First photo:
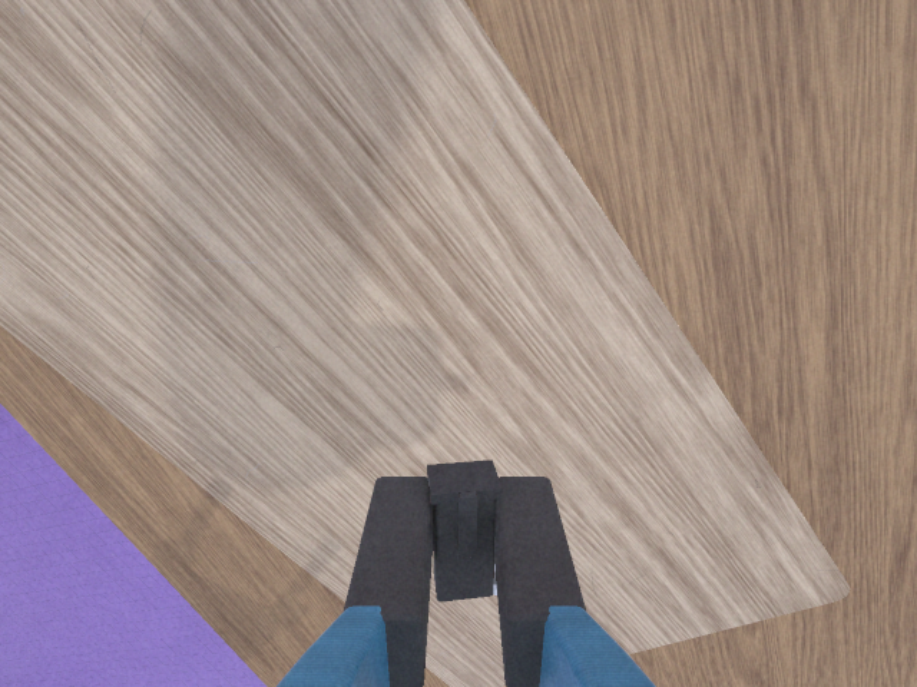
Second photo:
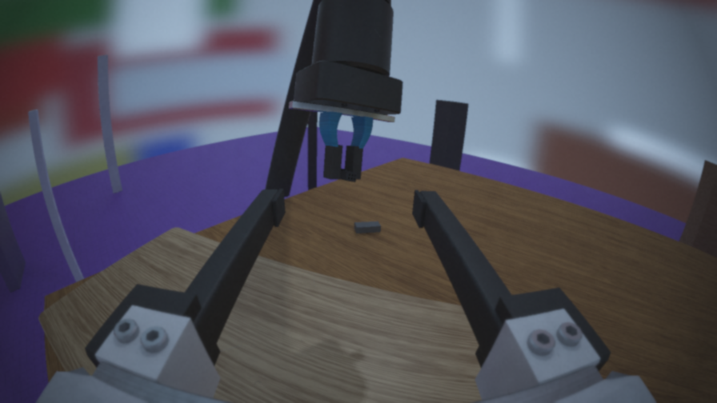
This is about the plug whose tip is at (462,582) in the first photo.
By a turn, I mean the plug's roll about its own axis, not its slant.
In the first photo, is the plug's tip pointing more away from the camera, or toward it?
Away

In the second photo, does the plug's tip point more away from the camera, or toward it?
Toward

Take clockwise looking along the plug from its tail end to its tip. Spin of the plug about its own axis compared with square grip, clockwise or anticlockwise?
Anticlockwise

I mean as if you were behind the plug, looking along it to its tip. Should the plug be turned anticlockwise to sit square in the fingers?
No

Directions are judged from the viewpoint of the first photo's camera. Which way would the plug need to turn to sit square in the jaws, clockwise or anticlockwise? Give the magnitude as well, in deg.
Clockwise, 7.8 degrees
